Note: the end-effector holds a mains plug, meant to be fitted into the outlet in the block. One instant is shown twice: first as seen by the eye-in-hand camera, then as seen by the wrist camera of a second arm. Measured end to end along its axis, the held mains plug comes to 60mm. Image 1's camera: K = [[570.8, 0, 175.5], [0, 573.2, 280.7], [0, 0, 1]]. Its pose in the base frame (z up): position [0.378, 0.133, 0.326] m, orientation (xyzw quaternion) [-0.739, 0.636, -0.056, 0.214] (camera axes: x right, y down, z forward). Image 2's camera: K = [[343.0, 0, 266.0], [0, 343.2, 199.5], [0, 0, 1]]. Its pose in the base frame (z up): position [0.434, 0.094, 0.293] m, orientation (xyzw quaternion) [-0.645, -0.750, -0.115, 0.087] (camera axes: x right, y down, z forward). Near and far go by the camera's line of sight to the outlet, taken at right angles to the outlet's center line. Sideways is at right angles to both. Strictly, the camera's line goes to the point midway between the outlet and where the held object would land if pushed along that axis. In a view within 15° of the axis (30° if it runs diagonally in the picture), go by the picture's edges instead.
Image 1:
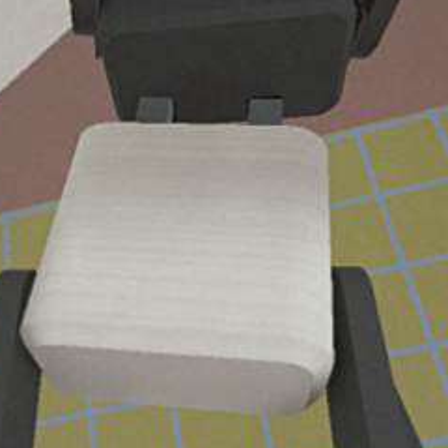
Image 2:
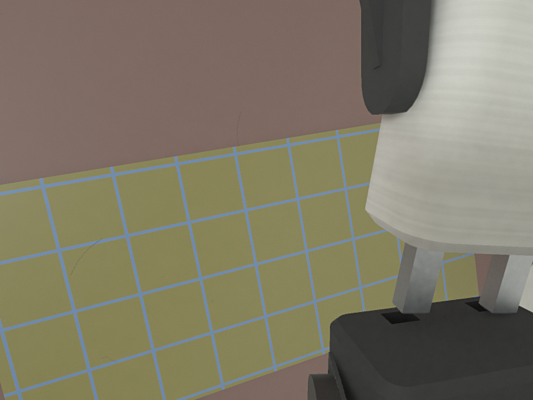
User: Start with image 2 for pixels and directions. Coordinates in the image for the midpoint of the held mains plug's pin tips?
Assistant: (454, 309)
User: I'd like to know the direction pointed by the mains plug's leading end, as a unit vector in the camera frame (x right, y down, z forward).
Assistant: [-0.11, 0.97, 0.23]
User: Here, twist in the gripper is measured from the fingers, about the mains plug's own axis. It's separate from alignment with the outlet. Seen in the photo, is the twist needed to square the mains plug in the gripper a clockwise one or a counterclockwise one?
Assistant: It's a clockwise twist.
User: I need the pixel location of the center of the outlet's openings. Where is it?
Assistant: (443, 311)
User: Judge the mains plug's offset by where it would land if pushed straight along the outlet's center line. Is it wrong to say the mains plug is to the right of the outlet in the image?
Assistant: No
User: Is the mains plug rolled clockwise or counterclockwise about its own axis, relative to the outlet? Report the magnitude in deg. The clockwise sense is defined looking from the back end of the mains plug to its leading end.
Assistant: 1° clockwise
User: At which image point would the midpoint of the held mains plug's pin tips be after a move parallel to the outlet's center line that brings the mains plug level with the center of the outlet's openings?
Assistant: (453, 318)
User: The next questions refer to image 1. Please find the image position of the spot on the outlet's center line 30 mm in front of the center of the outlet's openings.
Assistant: (217, 230)
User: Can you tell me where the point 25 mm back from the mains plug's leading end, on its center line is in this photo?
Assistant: (197, 198)
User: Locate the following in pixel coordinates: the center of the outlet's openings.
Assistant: (211, 109)
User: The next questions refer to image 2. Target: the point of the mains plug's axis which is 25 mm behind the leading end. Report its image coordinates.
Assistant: (483, 199)
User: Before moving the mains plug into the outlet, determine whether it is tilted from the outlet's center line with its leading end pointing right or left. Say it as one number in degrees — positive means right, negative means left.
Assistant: -9
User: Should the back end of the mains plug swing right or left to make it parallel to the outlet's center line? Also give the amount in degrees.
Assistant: 9° left
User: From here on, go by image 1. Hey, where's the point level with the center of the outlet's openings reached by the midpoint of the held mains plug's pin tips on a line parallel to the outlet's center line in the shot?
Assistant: (210, 97)
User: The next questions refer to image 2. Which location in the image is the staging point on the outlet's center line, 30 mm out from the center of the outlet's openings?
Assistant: (451, 181)
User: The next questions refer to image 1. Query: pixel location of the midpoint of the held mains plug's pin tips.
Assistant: (210, 104)
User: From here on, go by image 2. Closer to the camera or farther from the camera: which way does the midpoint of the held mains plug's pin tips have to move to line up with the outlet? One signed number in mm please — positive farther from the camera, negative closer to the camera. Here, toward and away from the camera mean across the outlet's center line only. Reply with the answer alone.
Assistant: +2.5
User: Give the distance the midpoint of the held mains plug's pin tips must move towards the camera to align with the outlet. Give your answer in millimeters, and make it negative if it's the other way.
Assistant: -2.5
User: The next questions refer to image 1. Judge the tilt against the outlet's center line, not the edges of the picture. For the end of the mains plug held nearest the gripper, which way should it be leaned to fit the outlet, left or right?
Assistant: right
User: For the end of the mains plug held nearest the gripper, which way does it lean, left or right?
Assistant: left
